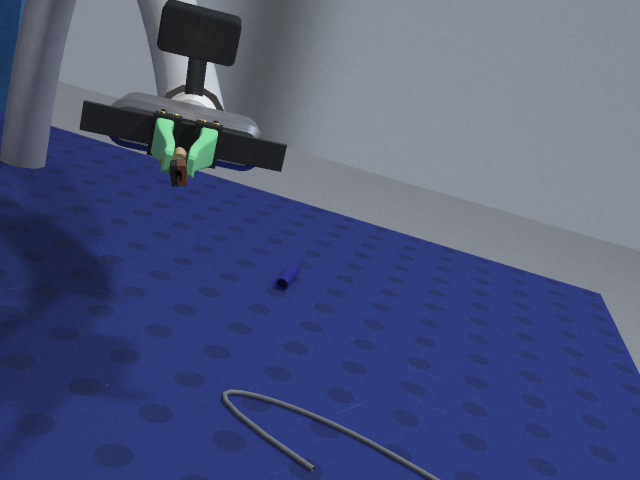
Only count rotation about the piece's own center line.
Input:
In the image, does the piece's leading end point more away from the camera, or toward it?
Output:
toward
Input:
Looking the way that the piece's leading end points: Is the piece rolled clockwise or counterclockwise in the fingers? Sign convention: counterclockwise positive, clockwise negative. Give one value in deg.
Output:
-14.3
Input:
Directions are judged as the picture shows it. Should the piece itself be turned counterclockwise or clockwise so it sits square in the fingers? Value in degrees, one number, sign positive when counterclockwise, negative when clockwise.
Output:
-14.3
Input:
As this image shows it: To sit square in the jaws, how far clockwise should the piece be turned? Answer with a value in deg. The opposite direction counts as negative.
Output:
14.3
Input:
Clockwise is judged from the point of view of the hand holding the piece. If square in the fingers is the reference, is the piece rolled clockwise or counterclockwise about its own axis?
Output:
clockwise
